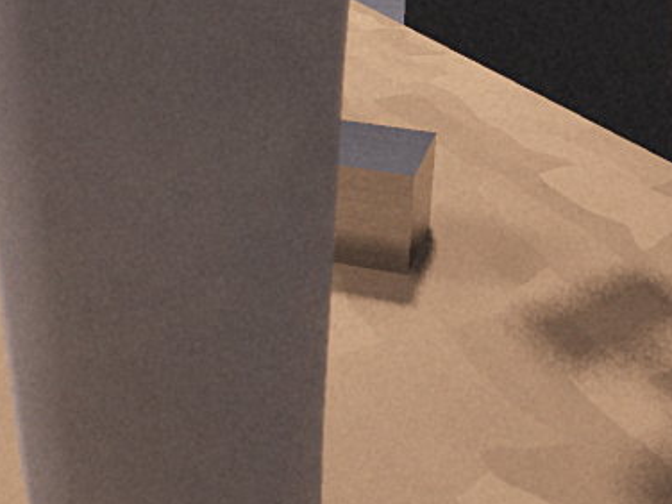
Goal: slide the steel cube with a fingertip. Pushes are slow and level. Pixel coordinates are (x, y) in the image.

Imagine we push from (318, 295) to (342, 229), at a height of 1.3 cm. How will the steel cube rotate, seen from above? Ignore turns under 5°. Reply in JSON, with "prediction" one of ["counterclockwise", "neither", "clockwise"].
{"prediction": "clockwise"}
